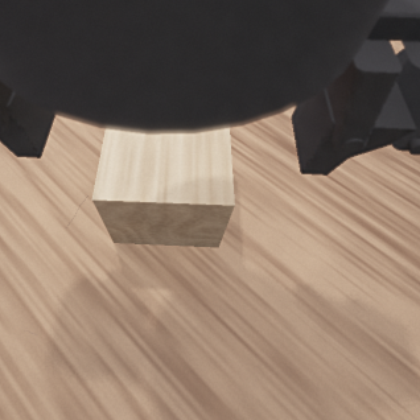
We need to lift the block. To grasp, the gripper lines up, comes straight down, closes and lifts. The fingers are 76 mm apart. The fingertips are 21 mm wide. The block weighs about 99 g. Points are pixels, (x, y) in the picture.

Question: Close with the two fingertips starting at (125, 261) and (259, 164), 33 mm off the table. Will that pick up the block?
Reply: No
